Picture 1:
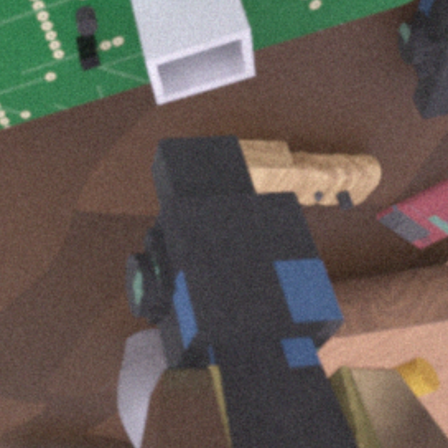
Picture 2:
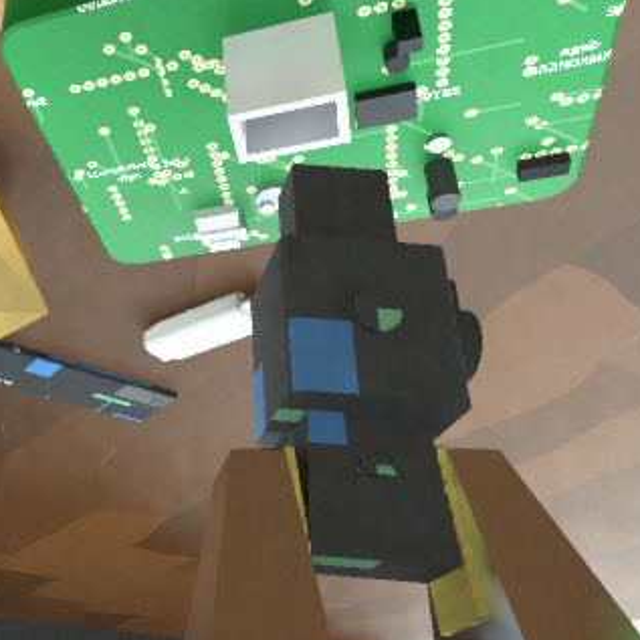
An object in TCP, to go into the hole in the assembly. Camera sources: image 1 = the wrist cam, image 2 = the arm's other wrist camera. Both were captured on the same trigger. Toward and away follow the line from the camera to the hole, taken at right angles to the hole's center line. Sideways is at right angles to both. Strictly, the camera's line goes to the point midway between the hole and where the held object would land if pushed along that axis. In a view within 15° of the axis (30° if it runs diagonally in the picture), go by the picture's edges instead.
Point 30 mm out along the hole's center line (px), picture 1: (242, 213)
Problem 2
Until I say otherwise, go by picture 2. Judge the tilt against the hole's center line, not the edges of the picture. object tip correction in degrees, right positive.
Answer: -2
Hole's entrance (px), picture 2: (289, 129)
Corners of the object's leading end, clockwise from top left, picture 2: (293, 163), (384, 170), (366, 200), (280, 193)
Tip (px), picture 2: (330, 182)
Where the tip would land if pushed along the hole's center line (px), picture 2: (320, 108)
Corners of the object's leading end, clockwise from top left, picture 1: (159, 138), (234, 134), (223, 161), (151, 165)
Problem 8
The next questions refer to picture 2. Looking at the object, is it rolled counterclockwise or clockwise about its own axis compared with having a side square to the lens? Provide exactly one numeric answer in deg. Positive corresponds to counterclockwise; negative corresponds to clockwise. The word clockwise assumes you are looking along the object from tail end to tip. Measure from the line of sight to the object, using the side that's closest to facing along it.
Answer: -21
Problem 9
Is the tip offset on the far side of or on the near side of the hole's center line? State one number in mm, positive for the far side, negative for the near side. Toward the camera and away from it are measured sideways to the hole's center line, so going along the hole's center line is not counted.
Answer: -3.1
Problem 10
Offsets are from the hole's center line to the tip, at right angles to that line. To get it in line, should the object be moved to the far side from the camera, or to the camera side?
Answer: To the far side from the camera, 3.1 mm.
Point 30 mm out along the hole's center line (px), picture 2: (309, 297)
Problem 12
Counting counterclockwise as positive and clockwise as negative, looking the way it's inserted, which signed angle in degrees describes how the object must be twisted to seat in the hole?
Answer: 22°
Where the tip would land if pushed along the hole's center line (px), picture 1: (176, 89)
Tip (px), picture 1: (192, 150)
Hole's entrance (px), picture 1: (201, 68)
